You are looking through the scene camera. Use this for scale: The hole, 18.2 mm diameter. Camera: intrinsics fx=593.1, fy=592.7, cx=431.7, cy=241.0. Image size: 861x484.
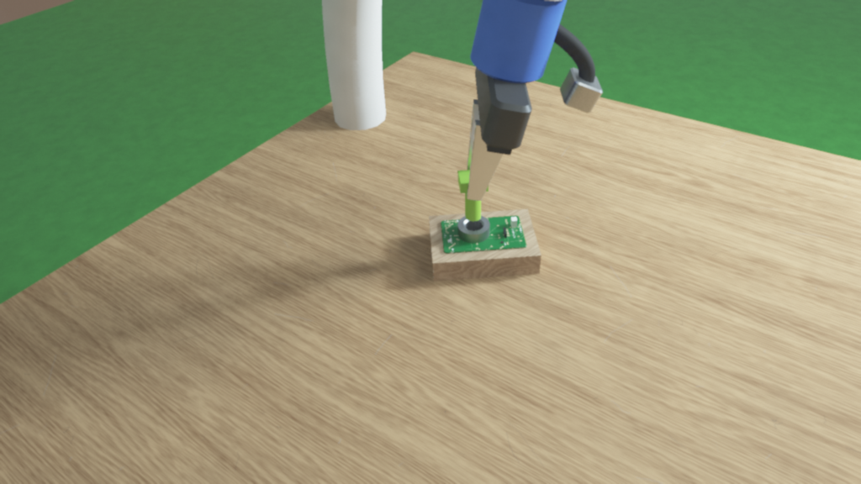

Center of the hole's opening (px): (473, 224)
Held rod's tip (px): (473, 217)
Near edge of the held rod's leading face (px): (473, 221)
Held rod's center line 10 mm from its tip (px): (473, 208)
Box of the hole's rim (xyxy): [465, 218, 482, 229]
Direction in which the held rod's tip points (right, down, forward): [0.04, 0.83, 0.56]
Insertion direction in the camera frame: [0.05, 0.76, 0.65]
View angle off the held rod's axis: 59°
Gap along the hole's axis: 8.7 mm
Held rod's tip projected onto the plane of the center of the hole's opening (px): (473, 223)

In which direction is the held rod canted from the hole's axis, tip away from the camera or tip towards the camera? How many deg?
7° towards

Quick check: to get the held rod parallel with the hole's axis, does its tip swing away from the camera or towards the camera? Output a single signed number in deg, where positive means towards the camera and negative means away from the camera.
-7
